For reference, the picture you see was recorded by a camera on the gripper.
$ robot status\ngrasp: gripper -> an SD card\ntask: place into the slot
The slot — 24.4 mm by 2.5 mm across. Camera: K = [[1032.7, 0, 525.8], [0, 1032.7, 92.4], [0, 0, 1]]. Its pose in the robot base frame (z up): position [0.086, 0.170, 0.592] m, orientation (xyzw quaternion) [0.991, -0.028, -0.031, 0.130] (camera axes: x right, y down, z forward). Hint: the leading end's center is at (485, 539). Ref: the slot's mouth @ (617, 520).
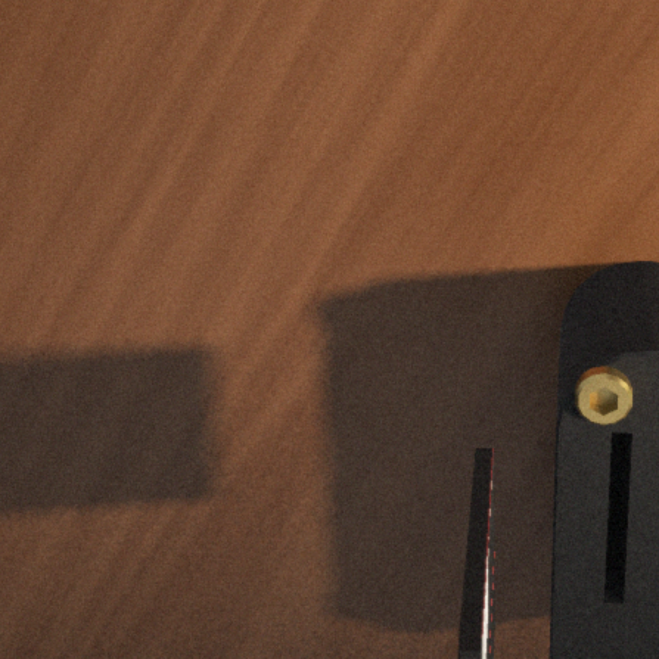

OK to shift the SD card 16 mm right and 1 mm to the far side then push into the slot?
No. Swing the SD card's tail end 3° left and 3° to the far side, pivoting on its leading end. Then make that move, and slide it straight in.
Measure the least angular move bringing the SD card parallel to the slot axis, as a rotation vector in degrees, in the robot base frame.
[3, -3, 0]
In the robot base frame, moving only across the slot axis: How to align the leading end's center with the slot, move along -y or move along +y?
-y
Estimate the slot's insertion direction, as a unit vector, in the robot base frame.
[0.00, 0.00, -1.00]
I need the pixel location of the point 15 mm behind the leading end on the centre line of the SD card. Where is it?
(479, 630)
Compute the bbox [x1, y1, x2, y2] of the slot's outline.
[603, 432, 632, 604]
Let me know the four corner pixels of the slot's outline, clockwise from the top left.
(611, 432), (632, 433), (623, 604), (603, 602)
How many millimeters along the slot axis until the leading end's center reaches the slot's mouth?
6 mm
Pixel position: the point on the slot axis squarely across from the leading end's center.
(619, 551)
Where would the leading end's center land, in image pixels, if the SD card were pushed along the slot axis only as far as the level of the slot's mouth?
(489, 508)
